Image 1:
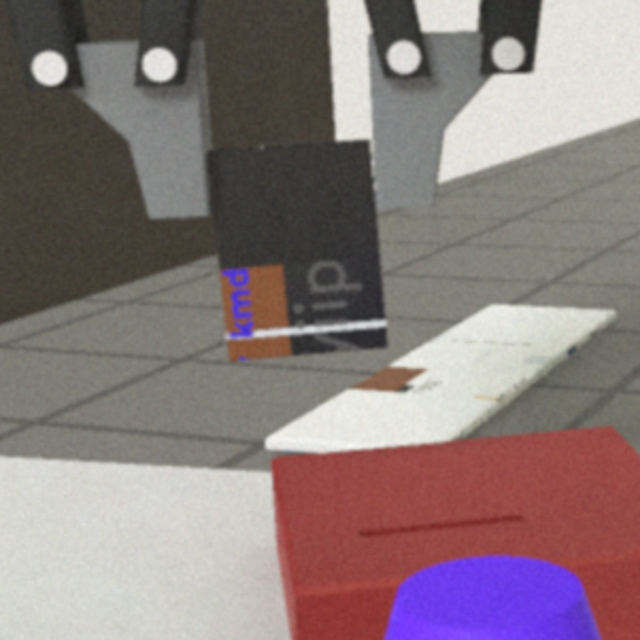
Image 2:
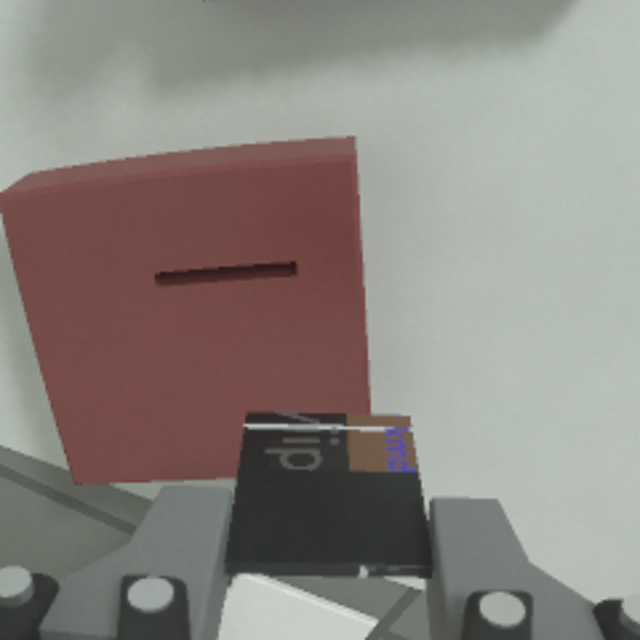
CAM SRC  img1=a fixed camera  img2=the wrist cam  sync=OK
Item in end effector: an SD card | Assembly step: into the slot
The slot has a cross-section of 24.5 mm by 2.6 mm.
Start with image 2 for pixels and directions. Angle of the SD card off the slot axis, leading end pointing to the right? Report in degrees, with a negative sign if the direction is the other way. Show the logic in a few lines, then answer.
Leading end at [328, 418]
30 mm back along its center line: [329, 559]
If it were straight, that would be at [320, 554]
The difference has a component of 9.7 px to the right
At about 8.55 px/mm, that's 9.7 / 8.55 = 1.1 mm
Its tail end leans asin(1.1 / 30) = 2° that way, so its leading end points to the left
So: -2
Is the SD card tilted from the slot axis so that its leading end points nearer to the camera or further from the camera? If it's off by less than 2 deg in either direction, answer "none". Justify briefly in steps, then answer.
If it were straight, the SD card would be seen about 32° from end-on
It's seen about 33° from end-on
Its tail end leans 33 - 32 = 1° further from the camera, so its leading end points nearer to the camera
So: none
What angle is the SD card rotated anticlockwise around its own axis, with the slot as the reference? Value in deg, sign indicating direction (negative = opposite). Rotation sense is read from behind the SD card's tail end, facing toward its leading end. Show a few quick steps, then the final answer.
Across its leading end, its midline runs from [247, 416] to [409, 420]
Matched to the slot, that would run from [247, 423] to [409, 413]
So it's rolled about 6° clockwise
So: -6
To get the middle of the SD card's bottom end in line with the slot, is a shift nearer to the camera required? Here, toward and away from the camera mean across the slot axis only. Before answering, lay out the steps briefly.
Image 2: leading end at [328, 418], slot at [224, 274]
Image 1: leading end at [309, 353], slot at [442, 525]
Let g be the gap along the axis, d the offset away from image 2's camera, and s the offset to the right in image 2
s ≈ 20.7 mm
In image 2 it looks 13.7 mm out along the axis: 0.39 g + 0.9 d - 0.19 s = 13.7
In image 1 it looks 27.2 mm out along the axis: 0.94 g + 0.34 d + 0.05 s = 27.2
Solving: g = 24.6 mm, d = 8.9 mm
So: Yes
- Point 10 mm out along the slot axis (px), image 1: [439, 462]
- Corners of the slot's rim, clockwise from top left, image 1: [359, 531], [520, 514], [524, 520], [360, 537]
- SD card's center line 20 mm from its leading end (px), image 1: [296, 224]
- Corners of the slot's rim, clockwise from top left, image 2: [153, 273], [296, 261], [297, 276], [156, 287]
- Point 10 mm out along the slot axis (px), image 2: [215, 296]
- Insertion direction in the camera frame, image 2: [0.02, -0.57, 0.82]
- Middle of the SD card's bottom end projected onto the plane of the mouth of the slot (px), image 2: [332, 345]
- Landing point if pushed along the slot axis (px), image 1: [318, 505]
